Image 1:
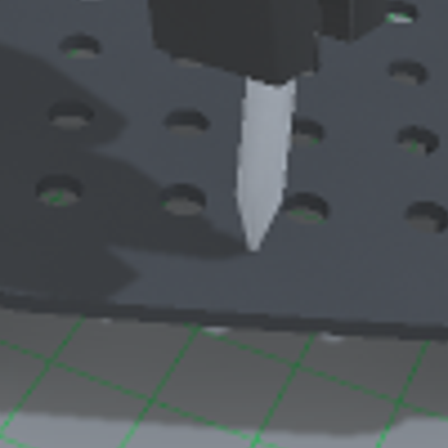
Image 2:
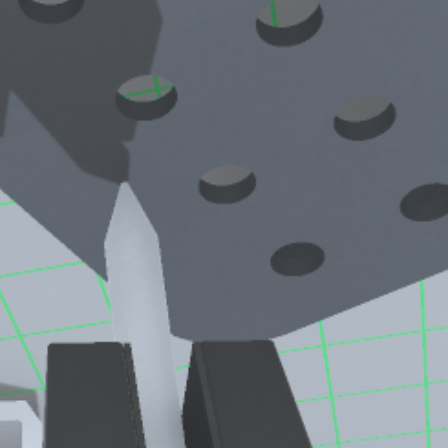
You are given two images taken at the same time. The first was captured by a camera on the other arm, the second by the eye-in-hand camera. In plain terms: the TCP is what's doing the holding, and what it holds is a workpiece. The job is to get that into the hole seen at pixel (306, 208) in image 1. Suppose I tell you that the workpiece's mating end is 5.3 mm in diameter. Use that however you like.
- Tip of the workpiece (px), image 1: [253, 248]
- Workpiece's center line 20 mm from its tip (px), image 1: [268, 107]
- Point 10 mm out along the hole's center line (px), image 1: [316, 144]
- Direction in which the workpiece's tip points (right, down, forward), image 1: [-0.04, 0.83, 0.55]
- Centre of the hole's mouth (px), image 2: [227, 184]
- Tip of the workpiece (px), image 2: [124, 184]
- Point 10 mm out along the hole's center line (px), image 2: [235, 261]
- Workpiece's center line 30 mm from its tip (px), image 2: [152, 424]
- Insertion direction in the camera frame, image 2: [0.02, -0.85, 0.53]
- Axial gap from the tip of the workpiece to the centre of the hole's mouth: 0 mm
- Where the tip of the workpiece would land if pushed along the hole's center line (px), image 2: [124, 183]
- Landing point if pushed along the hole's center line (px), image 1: [253, 250]

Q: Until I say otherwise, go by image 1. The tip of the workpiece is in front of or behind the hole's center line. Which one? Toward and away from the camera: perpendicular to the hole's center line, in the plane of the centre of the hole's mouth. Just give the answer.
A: In front

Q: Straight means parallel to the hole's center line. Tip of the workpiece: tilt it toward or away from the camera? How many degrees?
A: Away, 4°

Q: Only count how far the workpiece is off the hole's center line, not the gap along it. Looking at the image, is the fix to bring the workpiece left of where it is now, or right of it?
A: The fix is to bring it right.

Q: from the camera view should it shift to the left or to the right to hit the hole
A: to the right

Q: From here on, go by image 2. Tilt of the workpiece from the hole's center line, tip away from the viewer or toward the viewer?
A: Away

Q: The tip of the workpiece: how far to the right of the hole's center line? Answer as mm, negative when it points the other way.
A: -10
